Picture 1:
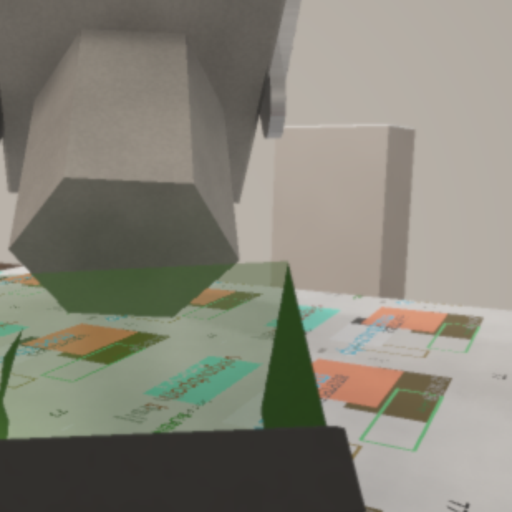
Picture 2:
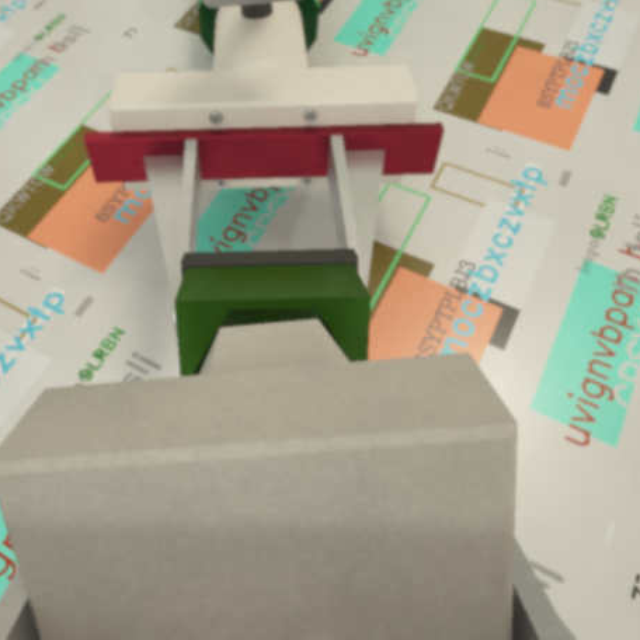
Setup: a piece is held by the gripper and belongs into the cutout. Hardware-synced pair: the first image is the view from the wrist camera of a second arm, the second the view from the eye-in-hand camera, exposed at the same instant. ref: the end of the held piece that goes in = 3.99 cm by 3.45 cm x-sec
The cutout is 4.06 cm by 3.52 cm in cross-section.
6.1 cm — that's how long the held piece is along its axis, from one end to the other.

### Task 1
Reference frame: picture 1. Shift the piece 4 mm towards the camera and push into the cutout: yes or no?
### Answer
No. That move goes the wrong way. Swing the piece's tail end 3° left, pivoting on its tip. Turn it 5° clockwise, as seen from its tail end. Move the piece 4 mm away from the camera. Then push it straight in.
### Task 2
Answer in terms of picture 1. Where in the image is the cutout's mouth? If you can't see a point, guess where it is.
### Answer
[129, 352]
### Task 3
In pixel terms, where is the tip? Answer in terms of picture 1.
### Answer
[124, 255]
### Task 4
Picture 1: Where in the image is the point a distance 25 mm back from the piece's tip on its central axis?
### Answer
[127, 159]
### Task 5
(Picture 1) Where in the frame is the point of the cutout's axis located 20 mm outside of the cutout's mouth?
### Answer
[126, 259]
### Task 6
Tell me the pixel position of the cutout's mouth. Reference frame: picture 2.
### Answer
[273, 376]
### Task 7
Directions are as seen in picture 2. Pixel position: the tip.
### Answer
[277, 398]
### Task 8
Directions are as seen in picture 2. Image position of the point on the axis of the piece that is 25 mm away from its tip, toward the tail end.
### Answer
[275, 468]
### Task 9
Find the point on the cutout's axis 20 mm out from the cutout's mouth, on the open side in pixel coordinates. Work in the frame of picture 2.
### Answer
[276, 419]
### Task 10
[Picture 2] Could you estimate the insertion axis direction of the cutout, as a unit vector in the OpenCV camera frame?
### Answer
[0.00, -0.35, 0.94]
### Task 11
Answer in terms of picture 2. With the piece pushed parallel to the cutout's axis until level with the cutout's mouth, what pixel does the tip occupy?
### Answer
[274, 361]
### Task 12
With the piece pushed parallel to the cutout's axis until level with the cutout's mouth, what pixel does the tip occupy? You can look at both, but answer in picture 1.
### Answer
[126, 338]
